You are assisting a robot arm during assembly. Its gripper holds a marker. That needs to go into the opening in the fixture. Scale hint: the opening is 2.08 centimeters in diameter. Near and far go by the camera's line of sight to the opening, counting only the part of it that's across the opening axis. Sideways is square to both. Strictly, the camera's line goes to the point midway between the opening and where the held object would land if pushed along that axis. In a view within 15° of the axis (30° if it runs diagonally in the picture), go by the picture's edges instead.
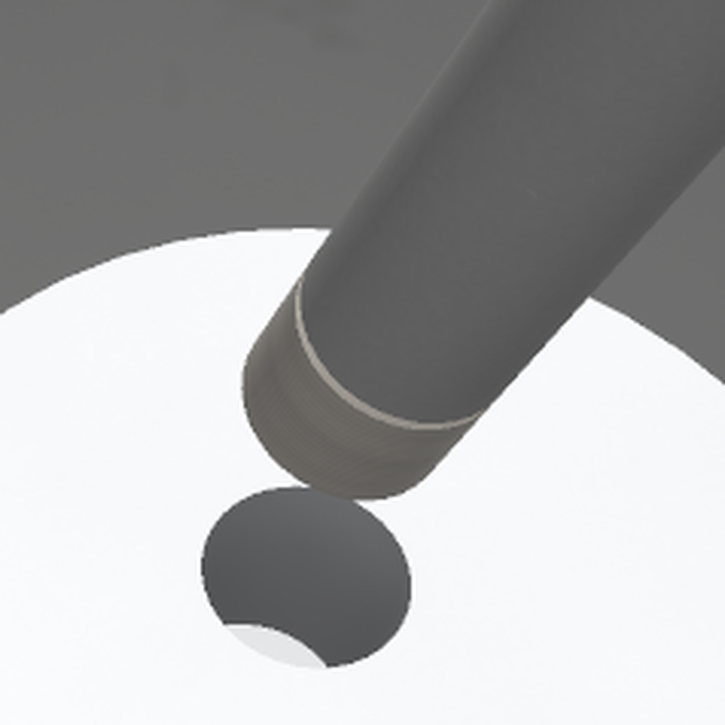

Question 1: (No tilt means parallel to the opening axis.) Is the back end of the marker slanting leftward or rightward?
It slants rightward.
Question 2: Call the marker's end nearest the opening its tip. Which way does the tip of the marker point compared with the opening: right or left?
Left
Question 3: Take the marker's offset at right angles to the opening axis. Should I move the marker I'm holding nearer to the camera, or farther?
I should move it farther.
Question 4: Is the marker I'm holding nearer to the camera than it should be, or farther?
It's nearer than it should be.
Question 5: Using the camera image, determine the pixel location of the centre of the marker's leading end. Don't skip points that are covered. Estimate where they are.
(340, 409)
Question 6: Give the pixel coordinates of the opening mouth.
(306, 575)
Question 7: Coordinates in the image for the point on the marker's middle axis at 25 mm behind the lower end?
(468, 246)
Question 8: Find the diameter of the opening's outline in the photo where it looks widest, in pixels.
214
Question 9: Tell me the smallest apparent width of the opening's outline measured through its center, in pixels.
176
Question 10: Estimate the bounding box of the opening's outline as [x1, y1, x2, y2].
[201, 486, 411, 668]
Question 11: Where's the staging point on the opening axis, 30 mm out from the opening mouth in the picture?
(383, 395)
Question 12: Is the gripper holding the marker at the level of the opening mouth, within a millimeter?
No
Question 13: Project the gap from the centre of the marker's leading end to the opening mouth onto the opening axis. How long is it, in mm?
28.0 mm
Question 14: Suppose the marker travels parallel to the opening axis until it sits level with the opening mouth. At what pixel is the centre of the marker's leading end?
(272, 576)
